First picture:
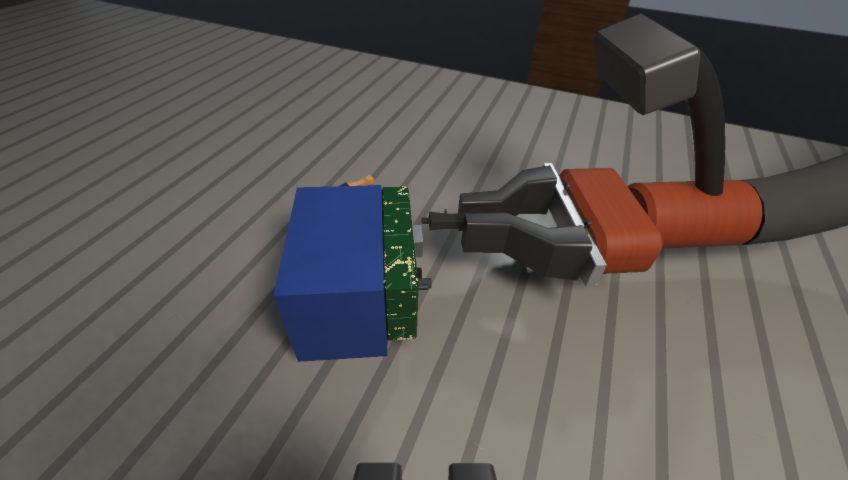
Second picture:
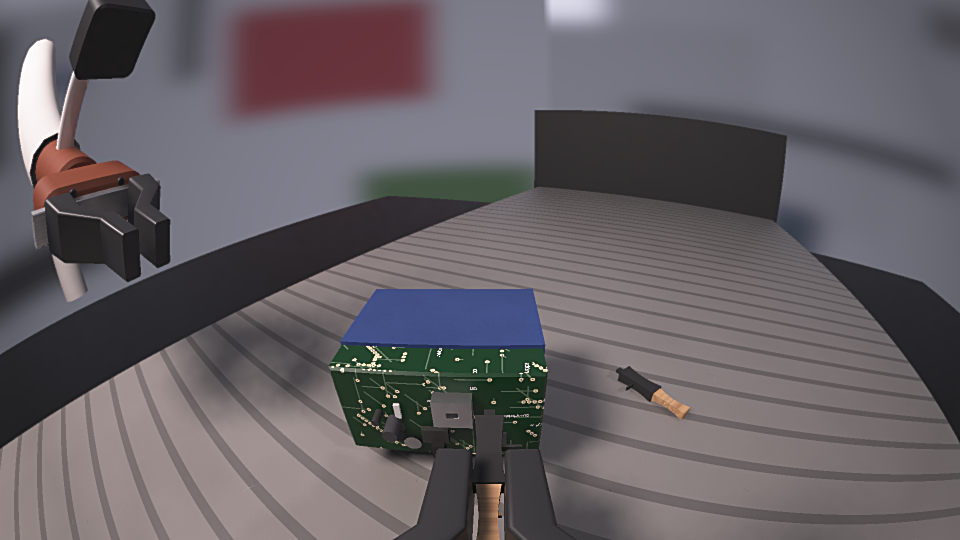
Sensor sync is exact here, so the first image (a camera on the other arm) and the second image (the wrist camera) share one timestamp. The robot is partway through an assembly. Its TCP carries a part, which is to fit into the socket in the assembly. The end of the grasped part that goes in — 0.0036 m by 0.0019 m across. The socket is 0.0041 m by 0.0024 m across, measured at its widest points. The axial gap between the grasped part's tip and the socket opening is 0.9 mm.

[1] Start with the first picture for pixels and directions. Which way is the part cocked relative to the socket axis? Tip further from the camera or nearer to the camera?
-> Nearer
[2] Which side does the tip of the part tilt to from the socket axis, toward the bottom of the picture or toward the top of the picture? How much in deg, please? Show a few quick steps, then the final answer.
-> Tip at [421, 220]
20 mm back along its center line: [455, 221]
If it were straight, that would be at [455, 219]
The difference has a component of 1.6 px toward the bottom of the picture
At about 1.72 px/mm, that's 1.6 / 1.72 = 0.9 mm
Its rear end leans asin(0.9 / 20) = 3° that way, so its tip points toward the top of the picture
So: Up, 3°
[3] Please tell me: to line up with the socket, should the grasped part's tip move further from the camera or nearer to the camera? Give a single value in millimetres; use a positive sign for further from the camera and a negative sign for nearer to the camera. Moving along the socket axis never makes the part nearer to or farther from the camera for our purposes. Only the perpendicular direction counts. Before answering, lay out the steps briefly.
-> The first picture: tip at [421, 220], socket at [421, 241]
The second picture: tip at [489, 411], socket at [451, 416]
Let g be the gap along the axis, d the offset away from the first picture's camera, and s the offset downward in the first picture
s ≈ -11.5 mm
In the first picture it looks 0.4 mm out along the axis: 1.0 g - 0.08 d = 0.4
In the second picture it looks 11.9 mm across the axis (right is positive): 0.83 d - 0.56 s = 11.9
Solving: g = 0.9 mm, d = 6.6 mm
So: -6.6
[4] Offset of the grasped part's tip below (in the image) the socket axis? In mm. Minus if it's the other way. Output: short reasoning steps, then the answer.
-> Tip at [421, 220], socket at [421, 241]
Gap along the axis ≈ 0.9 mm
Pushed straight in, it lands at [420, 220]
Its miss has a component of 20.2 px toward the top of the picture
Scale that way ≈ 1.75 px/mm
Offset = 20.2 / 1.75 = 11.5 mm
So: -11.5
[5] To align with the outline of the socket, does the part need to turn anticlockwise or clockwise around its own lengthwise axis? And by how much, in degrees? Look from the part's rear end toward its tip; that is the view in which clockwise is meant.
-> Can't tell exactly from this view: somewhere between 9° clockwise and 19° anticlockwise. A closer look or another angle would help.
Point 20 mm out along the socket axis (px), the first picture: [457, 239]
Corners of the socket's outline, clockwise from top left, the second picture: [445, 413], [457, 413], [458, 418], [446, 418]
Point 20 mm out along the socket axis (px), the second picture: [445, 462]
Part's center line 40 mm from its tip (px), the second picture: [488, 522]
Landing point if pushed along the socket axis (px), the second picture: [489, 409]
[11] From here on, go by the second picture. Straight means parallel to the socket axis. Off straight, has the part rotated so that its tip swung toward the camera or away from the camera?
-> Toward the camera
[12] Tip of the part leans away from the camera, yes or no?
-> No
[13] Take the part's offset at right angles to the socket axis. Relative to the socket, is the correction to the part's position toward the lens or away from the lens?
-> Away from the lens
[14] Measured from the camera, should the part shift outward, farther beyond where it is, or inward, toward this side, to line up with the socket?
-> Outward
